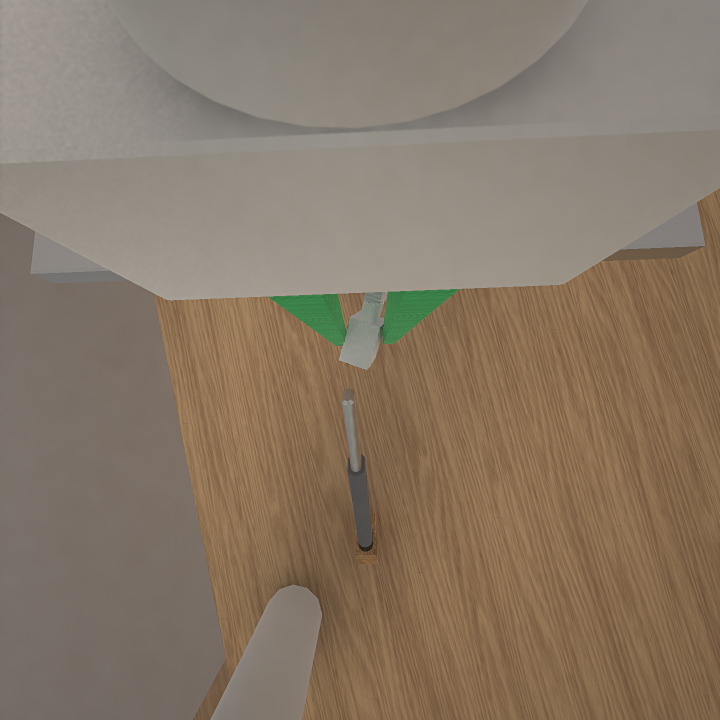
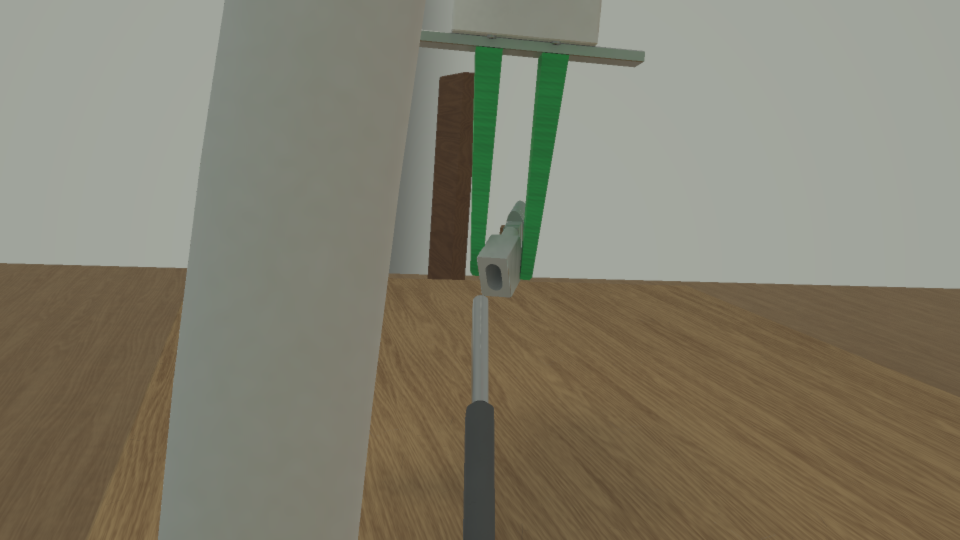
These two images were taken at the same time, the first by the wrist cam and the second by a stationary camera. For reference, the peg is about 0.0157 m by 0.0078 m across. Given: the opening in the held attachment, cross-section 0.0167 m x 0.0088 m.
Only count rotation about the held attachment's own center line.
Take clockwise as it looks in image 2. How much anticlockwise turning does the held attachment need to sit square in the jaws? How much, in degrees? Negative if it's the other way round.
-13
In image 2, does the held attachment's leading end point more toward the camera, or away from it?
toward
